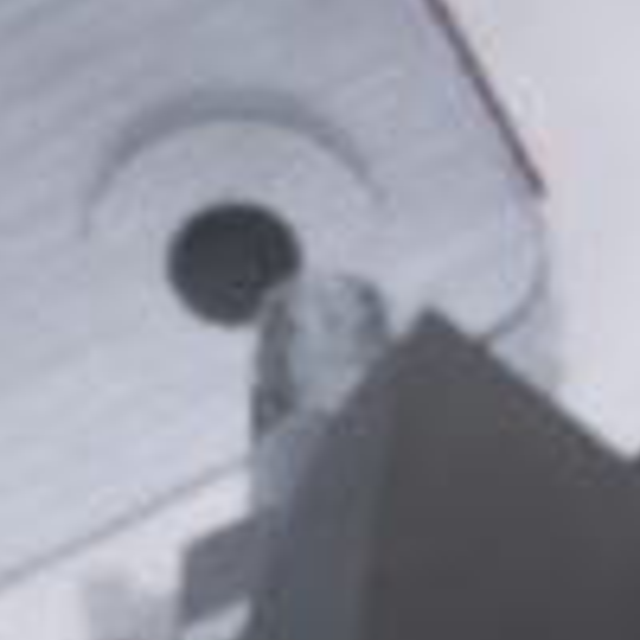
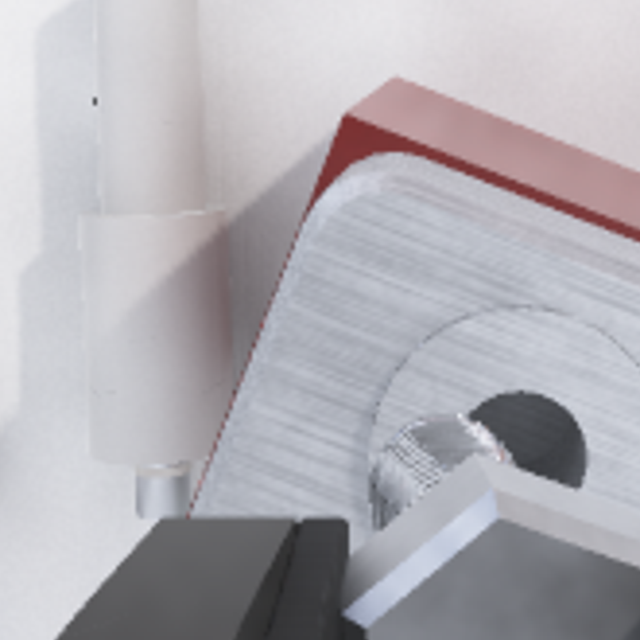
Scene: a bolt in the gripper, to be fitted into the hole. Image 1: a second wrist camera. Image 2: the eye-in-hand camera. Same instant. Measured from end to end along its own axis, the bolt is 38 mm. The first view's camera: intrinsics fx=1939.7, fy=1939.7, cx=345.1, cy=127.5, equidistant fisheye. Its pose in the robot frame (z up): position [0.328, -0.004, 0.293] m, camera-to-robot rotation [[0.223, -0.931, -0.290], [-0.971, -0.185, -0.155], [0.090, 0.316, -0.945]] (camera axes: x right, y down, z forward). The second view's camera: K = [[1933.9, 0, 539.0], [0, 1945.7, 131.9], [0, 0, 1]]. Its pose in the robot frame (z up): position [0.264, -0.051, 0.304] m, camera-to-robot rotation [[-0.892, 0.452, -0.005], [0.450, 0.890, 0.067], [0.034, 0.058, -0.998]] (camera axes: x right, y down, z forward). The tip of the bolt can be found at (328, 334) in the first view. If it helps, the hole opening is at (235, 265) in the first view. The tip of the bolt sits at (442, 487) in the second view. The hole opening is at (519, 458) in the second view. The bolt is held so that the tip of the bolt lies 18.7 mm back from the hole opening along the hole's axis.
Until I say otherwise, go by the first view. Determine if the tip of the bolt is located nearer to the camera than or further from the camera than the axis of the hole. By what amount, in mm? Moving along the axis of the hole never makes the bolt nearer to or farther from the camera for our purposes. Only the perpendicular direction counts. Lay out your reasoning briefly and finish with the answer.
The first view: leading end at (328, 334), hole at (235, 265)
The second view: leading end at (442, 487), hole at (519, 458)
Let g be the gap along the axis, d the offset away from the first view's camera, and s the offset to the right in the first view
s ≈ 5.7 mm
In the first view it looks 5.0 mm out along the axis: 0.38 g + 0.92 d - 0.05 s = 5.0
In the second view it looks 1.3 mm out along the axis: 0.22 g - 0.64 d - 0.74 s = 1.3
Solving: g = 19.0 mm, d = -2.1 mm
Answer: 2.1 mm nearer
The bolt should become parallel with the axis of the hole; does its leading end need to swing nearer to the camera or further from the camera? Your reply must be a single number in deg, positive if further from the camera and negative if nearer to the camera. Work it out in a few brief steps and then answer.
If it were straight, the bolt would be seen about 25° from end-on
It's seen about 30° from end-on
Its back end leans 30 - 25 = 5° further from the camera, so its leading end points nearer to the camera
Answer: 5
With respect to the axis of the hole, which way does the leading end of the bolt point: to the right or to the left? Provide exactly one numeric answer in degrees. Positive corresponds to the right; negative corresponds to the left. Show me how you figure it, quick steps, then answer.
Leading end at (328, 334)
10 mm back along its center line: (330, 415)
If it were straight, that would be at (342, 402)
The difference has a component of 13.7 px to the left
At about 16.6 px/mm, that's 13.7 / 16.6 = 0.8 mm
Its back end leans asin(0.8 / 10) = 5° that way, so its leading end points to the right
Answer: 5
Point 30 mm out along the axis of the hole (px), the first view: (254, 455)
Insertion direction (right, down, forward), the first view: [-0.09, -0.32, 0.94]
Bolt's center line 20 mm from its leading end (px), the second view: (478, 573)
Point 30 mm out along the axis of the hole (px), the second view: (531, 571)
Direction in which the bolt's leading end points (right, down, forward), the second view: [-0.15, -0.06, 0.99]
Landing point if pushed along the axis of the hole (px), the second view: (446, 427)
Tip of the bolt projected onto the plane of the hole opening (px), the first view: (307, 228)
